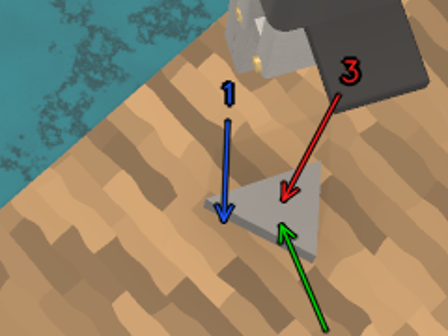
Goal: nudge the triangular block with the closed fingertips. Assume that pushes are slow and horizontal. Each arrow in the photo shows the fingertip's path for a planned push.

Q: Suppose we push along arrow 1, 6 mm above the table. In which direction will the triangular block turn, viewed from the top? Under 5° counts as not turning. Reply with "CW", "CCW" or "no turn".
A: CCW
